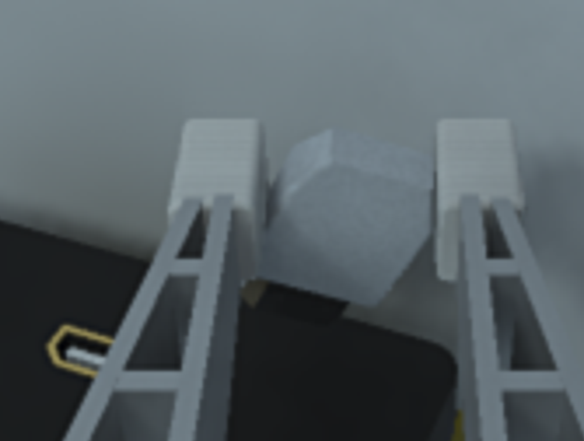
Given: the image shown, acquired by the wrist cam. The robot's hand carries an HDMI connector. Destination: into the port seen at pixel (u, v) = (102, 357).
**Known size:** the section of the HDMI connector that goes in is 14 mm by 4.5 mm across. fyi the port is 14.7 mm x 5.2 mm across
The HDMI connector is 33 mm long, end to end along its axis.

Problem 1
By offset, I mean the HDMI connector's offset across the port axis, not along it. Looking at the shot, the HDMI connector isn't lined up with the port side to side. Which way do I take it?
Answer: Left

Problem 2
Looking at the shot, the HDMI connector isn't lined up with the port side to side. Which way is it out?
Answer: Right

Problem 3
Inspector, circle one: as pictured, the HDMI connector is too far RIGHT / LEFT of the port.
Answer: Right

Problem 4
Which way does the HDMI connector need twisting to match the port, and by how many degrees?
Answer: Clockwise, 21°

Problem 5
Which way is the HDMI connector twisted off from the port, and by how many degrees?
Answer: Counterclockwise, 21°

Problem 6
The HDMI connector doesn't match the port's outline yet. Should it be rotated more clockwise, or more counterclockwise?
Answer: It should be rotated more clockwise.

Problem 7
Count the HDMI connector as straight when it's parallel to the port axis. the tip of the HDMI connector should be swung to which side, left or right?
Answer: right

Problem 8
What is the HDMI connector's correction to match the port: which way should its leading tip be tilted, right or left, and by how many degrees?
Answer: Right, 20 degrees

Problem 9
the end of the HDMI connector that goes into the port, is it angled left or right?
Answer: left

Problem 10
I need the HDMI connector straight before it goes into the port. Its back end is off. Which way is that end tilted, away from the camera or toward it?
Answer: Toward the camera.
